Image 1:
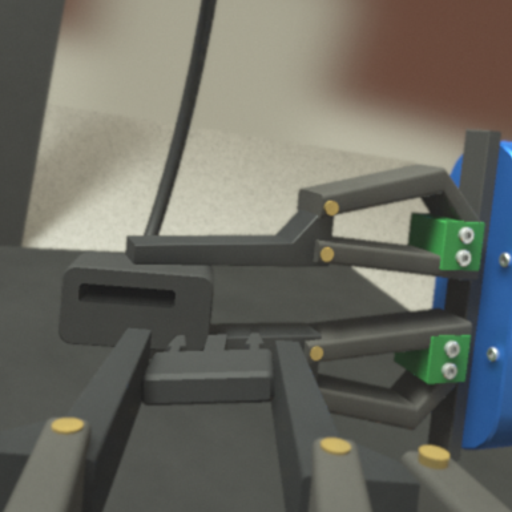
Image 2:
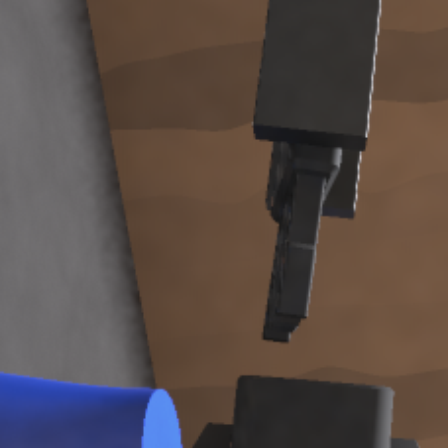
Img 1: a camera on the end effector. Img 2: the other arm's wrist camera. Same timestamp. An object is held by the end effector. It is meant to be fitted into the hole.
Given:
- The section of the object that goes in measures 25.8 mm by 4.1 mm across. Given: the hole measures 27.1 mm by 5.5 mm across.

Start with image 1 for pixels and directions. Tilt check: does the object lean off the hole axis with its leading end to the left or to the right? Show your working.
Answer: Leading end at (218, 341)
30 mm back along its center line: (209, 378)
If it were straight, that would be at (219, 383)
The difference has a component of 10.8 px to the left
At about 4.3 px/mm, that's 10.8 / 4.3 = 2.5 mm
Its back end leans asin(2.5 / 30) = 5° that way, so its leading end points to the right
Final answer: Right

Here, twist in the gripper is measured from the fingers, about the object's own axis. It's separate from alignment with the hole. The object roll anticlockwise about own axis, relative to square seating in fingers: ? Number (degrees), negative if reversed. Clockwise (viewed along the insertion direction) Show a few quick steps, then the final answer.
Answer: Across its leading end, its midline runs from (176, 342) to (259, 340)
Square in the fingers, that would run from (176, 337) to (259, 345)
So it's rolled about 7° anticlockwise
Final answer: 7

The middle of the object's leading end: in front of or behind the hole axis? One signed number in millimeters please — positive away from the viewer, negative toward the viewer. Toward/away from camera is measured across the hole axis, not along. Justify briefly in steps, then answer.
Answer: Image 1: leading end at (218, 341), hole at (127, 296)
Image 2: leading end at (282, 329), hole at (339, 389)
Let g be the gap along the axis, d the offset away from image 1's camera, and s the offset to the right in image 1
s ≈ 27.3 mm
In image 1 it looks 1.0 mm out along the axis: 0.28 g + 0.93 d - 0.24 s = 1.0
In image 2 it looks 7.7 mm out along the axis: 1.0 g + 0.04 s = 7.7
Solving: g = 6.6 mm, d = 6.1 mm
Final answer: 6.1

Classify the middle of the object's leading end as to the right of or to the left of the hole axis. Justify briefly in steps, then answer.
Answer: Leading end at (218, 341), hole at (127, 296)
Gap along the axis ≈ 6.6 mm
Pushed straight in, it lands at (217, 334)
Its miss has a component of 96.1 px to the right
Scale that way ≈ 3.52 px/mm
Offset = 96.1 / 3.52 = 27.3 mm
Final answer: Right

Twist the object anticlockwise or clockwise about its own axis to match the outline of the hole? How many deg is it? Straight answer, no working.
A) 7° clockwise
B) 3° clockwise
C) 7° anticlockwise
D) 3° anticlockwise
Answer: A

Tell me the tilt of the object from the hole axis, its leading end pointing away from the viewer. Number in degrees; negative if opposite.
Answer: 2

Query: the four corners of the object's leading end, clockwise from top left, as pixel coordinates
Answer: (176, 335), (259, 333), (259, 347), (176, 350)

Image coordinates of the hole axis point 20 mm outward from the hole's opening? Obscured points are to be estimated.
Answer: (117, 316)

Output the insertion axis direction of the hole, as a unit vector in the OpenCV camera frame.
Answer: [-0.07, -0.09, 0.99]

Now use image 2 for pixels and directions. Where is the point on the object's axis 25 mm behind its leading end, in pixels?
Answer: (306, 163)

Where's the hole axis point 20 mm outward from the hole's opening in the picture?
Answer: (349, 271)

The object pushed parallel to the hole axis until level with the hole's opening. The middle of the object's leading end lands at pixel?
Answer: (277, 376)

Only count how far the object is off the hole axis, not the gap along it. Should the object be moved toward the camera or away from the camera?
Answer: away from the camera

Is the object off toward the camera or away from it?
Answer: toward
